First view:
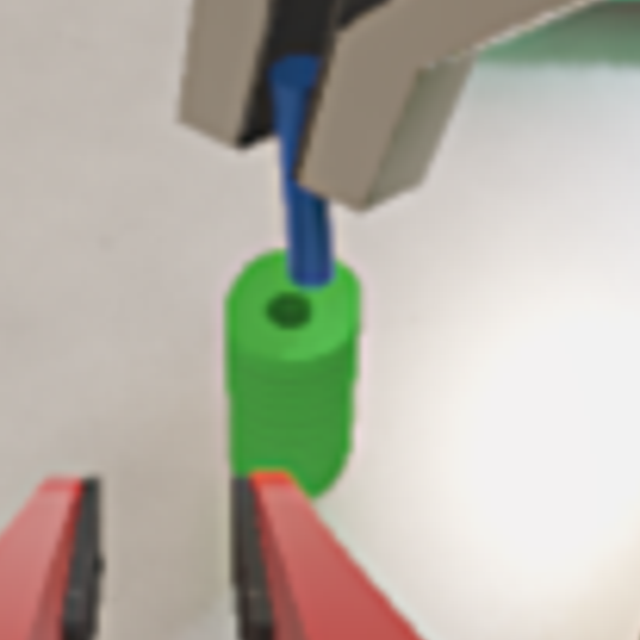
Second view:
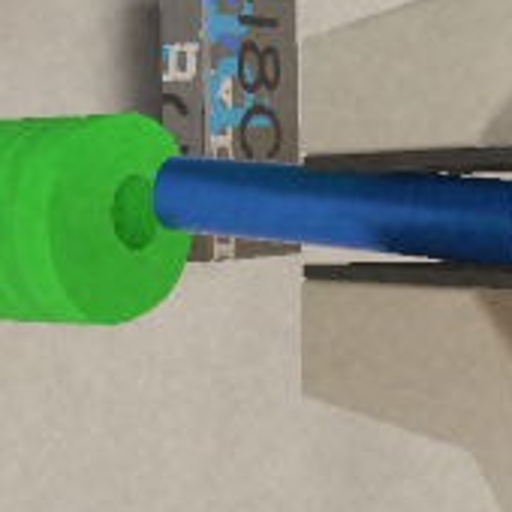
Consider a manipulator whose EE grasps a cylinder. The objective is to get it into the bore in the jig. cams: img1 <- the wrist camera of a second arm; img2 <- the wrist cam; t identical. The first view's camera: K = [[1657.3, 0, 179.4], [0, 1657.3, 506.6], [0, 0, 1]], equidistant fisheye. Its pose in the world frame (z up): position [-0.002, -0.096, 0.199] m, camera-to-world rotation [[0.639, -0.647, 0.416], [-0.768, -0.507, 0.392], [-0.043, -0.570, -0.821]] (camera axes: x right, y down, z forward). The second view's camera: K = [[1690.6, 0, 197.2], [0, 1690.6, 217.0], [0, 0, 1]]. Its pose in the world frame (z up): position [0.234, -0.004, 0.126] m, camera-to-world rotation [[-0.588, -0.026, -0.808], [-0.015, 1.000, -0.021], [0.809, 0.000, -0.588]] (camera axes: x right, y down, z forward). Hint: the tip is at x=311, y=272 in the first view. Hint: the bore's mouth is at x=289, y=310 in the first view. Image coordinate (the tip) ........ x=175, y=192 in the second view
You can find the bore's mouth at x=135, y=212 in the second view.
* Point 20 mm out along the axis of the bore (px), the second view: x=327, y=211
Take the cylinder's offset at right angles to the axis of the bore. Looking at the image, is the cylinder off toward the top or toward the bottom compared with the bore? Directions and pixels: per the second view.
It's off toward the top of the image.
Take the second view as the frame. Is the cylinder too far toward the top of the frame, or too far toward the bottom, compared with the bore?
Too far toward the top
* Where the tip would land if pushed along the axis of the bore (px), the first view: x=310, y=304
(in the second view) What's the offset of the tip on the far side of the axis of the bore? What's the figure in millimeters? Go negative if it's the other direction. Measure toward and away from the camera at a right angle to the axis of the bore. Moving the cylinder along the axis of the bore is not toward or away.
-2.6
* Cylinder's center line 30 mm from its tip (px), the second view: x=493, y=221
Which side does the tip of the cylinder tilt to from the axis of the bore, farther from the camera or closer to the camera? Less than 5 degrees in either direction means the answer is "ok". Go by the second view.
ok
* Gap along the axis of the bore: 6.4 mm
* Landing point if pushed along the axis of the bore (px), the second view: x=117, y=193
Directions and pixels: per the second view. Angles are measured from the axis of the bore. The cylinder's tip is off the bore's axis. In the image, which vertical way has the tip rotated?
Up
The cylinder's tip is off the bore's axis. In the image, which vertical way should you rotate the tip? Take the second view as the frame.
Down
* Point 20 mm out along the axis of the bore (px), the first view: x=290, y=204
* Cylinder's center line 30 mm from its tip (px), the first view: x=299, y=92
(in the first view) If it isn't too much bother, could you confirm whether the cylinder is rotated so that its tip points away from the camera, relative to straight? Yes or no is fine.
No
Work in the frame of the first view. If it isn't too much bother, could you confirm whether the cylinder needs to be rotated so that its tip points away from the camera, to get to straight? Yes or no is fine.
Yes
